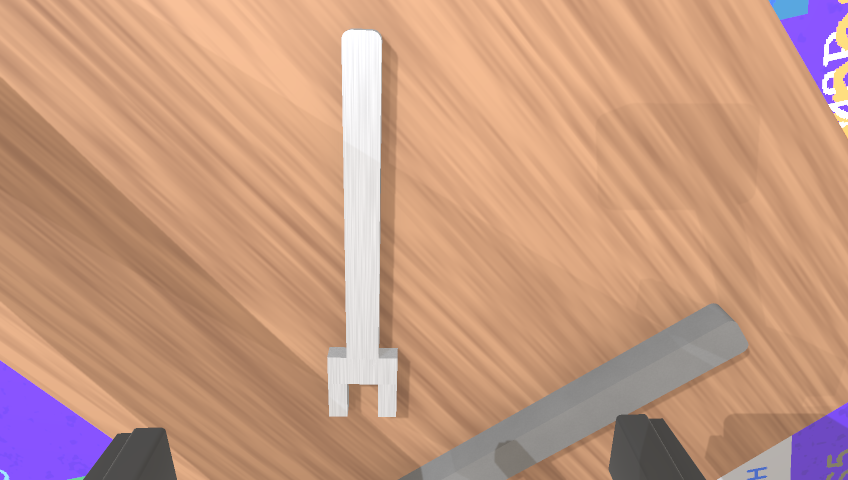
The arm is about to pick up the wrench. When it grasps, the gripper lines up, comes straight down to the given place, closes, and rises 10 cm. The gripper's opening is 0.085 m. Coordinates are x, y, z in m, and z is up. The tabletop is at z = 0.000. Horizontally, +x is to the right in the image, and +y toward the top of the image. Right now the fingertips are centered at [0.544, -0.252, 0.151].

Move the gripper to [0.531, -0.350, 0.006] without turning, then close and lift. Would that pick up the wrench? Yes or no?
Yes

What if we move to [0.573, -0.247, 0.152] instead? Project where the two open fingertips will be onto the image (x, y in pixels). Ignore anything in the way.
[320, 437] and [764, 425]

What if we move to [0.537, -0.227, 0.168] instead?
[55, 411] and [624, 396]
